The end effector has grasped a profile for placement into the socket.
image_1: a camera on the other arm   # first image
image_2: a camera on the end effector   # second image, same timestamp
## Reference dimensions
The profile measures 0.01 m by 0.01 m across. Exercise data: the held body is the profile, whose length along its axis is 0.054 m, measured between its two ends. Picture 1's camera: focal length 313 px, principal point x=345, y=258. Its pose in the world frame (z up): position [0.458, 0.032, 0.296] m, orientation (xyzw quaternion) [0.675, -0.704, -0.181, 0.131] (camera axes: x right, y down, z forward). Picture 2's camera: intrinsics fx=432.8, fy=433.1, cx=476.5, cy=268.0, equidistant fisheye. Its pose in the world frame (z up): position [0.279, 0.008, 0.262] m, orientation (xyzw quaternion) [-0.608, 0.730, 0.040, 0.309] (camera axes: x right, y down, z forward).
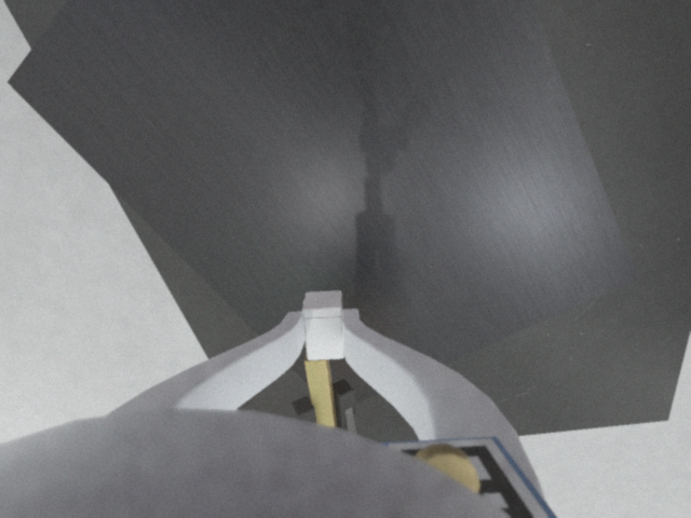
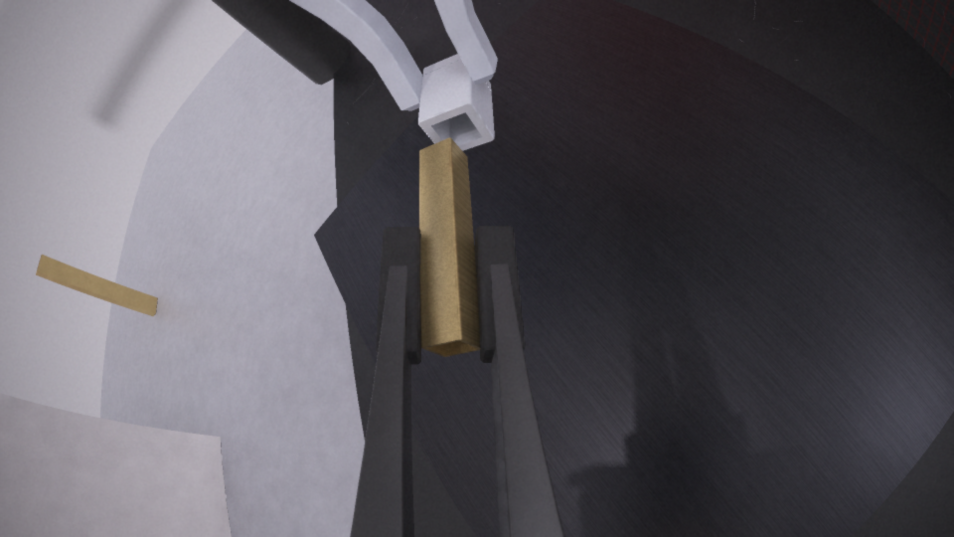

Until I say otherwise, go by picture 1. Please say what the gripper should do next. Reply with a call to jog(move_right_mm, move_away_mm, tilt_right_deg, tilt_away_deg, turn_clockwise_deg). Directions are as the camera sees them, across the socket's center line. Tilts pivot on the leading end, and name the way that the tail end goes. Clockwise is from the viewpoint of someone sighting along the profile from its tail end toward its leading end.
jog(5.0, -2.9, -2, -2, 2)

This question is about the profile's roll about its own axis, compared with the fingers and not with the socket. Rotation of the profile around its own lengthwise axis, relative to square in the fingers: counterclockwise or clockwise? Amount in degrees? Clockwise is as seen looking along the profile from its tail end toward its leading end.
30 degrees counterclockwise
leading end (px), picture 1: x=316, y=353
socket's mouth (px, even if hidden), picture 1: x=326, y=348
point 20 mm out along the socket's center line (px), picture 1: x=329, y=382
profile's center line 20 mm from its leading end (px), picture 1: x=320, y=385
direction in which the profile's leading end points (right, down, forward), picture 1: [-0.08, -0.92, -0.39]
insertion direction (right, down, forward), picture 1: [-0.05, -0.93, -0.35]
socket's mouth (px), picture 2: x=457, y=131
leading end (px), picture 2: x=443, y=154
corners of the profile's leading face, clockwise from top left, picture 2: x=418, y=150, x=450, y=137, x=468, y=157, x=437, y=170
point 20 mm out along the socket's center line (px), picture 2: x=456, y=188
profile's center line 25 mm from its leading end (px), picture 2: x=446, y=231
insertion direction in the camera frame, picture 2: [-0.02, -0.88, 0.47]
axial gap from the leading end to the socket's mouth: 0.004 m
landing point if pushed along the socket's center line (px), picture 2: x=444, y=142
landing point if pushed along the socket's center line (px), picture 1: x=315, y=345

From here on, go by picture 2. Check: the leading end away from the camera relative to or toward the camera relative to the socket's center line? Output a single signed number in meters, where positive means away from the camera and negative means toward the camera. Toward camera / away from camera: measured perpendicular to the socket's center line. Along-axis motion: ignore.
0.005

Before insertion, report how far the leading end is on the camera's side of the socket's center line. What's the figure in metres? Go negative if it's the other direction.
-0.005

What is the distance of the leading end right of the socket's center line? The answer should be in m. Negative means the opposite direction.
-0.003

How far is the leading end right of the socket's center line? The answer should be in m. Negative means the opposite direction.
-0.003
